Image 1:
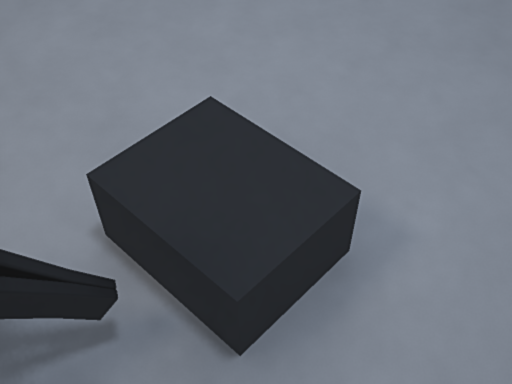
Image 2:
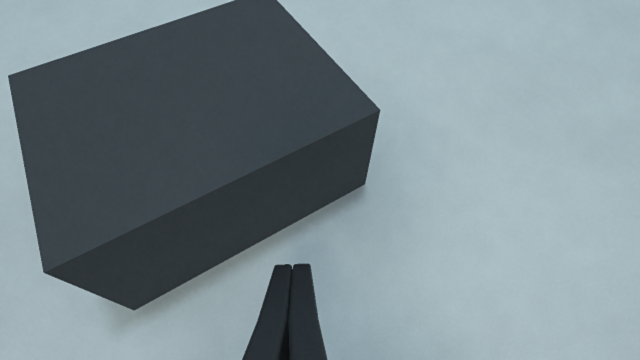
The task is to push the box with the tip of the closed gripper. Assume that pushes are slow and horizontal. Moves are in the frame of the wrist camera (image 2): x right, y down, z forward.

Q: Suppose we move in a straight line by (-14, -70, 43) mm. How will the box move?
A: It slides, and turns counterclockwise by about 35° (seen from above).

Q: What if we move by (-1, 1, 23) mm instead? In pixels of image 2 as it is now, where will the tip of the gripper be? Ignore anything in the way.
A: (296, 273)

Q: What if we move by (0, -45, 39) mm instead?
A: (300, 160)

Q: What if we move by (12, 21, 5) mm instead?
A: (329, 344)

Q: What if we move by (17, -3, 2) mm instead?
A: (343, 278)

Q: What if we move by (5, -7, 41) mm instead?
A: (311, 244)

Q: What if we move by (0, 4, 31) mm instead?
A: (299, 275)
